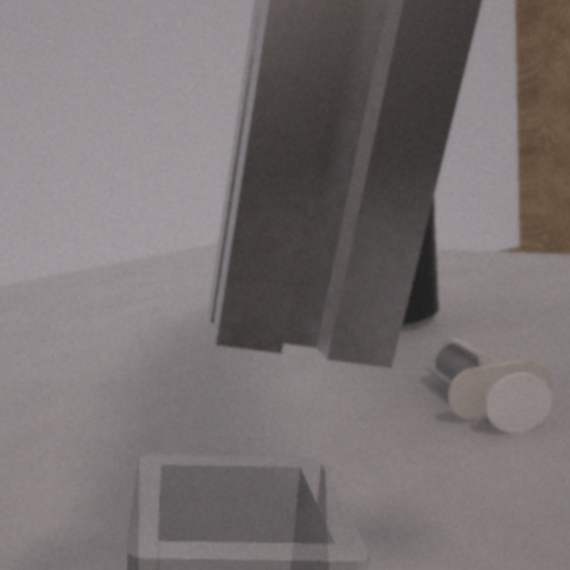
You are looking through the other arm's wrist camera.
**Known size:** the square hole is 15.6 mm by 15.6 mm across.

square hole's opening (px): (237, 499)
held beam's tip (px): (288, 337)
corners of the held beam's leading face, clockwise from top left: (207, 312), (345, 330), (391, 368), (215, 345)
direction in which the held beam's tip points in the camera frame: [-0.13, 0.95, 0.30]
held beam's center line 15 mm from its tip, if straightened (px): (302, 170)
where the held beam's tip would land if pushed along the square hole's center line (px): (276, 488)
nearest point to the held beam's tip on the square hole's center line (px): (247, 342)
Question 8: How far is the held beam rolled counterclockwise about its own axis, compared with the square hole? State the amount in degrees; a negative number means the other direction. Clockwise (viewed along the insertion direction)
0
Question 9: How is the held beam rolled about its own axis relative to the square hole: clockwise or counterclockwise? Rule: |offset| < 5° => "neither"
neither
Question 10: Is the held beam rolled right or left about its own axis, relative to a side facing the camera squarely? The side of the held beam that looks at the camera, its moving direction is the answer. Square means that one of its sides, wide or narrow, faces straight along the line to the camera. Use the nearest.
right
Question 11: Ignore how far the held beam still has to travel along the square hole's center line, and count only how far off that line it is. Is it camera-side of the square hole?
No.
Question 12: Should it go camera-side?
Yes.
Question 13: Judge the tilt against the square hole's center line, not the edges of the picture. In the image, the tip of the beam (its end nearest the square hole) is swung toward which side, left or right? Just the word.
left
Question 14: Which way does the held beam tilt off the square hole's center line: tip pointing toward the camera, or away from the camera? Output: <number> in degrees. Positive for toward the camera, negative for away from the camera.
1
